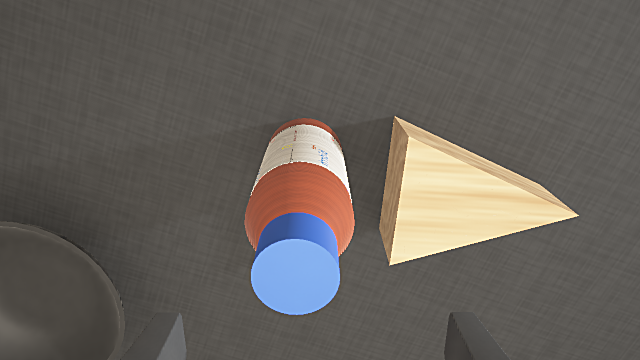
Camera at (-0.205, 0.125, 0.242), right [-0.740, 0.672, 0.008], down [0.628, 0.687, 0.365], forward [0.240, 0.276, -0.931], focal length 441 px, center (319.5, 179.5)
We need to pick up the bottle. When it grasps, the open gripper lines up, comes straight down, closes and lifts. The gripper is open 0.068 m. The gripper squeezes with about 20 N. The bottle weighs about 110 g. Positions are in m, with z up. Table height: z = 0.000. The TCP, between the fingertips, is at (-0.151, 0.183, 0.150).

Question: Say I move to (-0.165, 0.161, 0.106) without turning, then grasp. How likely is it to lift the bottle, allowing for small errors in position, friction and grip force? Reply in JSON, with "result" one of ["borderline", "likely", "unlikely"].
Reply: {"result": "unlikely"}
